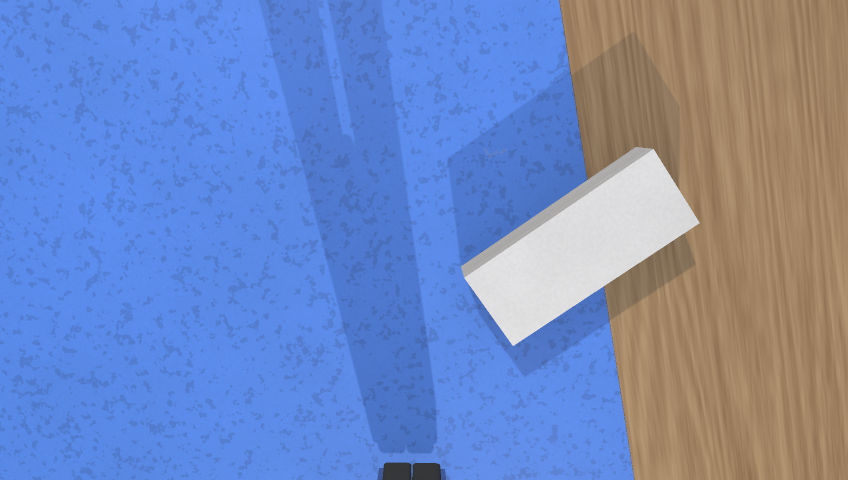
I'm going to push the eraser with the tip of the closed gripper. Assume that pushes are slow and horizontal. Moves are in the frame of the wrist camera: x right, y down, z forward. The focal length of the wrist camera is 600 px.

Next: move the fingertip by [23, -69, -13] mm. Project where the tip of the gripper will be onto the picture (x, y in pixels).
[507, 212]

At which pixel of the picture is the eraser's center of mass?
[574, 245]

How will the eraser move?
It slides, and turns clockwise by about 30° (seen from above).
